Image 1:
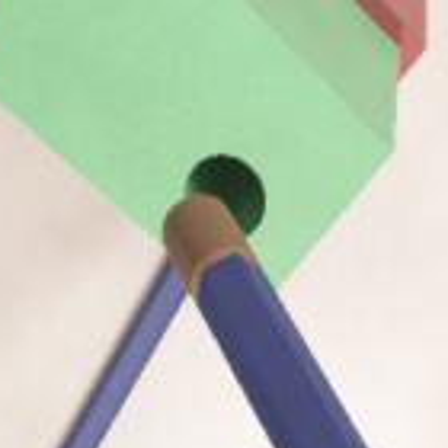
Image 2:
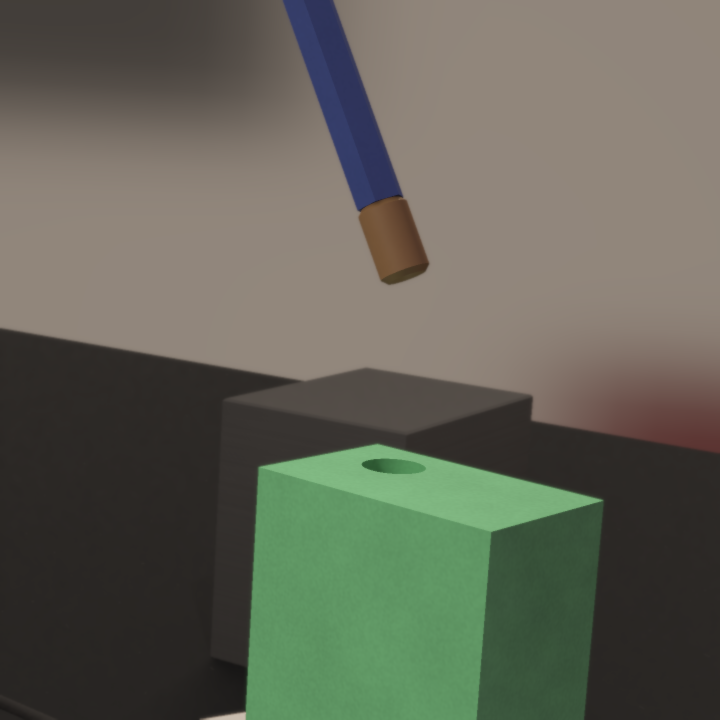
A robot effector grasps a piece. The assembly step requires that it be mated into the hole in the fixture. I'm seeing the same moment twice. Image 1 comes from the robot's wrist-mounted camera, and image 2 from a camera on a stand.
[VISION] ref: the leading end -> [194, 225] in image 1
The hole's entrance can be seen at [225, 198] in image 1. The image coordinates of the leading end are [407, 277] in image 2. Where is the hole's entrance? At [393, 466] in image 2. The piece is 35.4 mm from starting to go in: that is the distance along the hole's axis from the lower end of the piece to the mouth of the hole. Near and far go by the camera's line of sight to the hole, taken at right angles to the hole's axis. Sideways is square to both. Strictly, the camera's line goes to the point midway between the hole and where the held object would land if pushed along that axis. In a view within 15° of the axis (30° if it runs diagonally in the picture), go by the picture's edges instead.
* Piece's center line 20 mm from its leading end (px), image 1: [246, 317]
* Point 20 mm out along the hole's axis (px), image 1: [210, 241]
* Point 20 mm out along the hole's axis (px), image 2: [401, 358]
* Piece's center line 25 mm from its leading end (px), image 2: [359, 144]
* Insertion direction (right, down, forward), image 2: [-0.06, 0.98, 0.17]
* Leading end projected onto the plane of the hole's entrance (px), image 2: [393, 474]
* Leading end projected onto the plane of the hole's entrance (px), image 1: [223, 151]
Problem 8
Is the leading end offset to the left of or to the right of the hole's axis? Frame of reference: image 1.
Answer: Left
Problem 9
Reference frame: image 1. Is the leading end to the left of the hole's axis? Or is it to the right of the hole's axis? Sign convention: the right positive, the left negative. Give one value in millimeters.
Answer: -2
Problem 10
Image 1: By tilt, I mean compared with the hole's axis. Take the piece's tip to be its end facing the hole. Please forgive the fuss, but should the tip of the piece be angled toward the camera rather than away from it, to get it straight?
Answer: No
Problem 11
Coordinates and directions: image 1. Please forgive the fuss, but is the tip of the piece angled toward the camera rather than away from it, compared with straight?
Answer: Yes
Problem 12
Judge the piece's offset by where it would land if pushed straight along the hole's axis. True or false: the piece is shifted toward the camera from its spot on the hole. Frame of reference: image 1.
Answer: True
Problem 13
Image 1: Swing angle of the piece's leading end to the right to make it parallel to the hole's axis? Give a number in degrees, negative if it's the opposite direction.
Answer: 27
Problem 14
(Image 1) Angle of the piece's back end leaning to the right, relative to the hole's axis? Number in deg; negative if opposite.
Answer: 27
